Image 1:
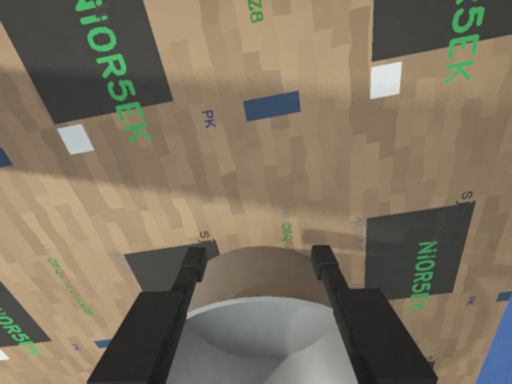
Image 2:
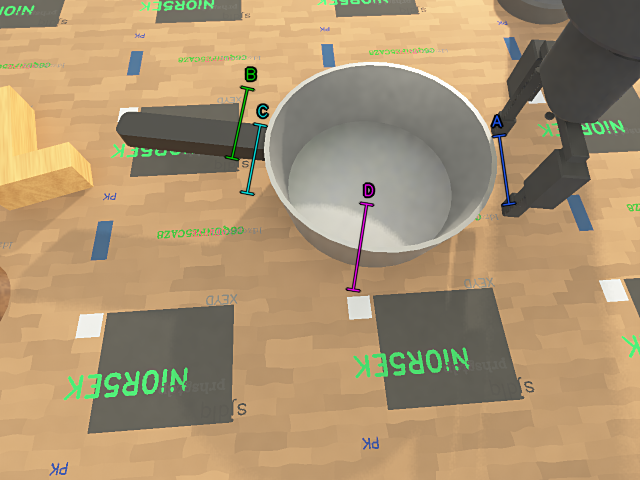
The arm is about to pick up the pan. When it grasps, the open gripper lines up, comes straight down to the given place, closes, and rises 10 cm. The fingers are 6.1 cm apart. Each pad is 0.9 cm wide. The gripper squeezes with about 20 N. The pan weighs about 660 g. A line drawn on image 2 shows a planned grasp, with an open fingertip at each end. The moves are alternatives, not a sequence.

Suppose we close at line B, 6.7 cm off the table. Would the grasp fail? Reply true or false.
true

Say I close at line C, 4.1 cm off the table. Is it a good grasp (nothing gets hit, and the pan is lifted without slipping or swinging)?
No
